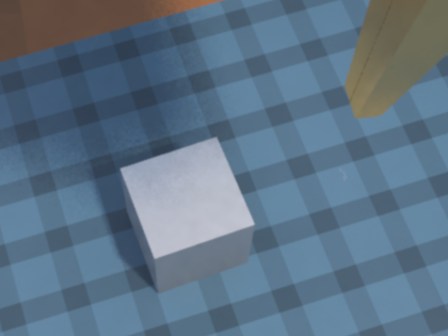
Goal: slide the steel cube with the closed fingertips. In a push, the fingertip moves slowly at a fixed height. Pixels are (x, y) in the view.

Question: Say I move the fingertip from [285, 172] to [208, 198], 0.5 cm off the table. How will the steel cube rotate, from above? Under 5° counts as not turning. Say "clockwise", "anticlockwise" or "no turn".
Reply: anticlockwise
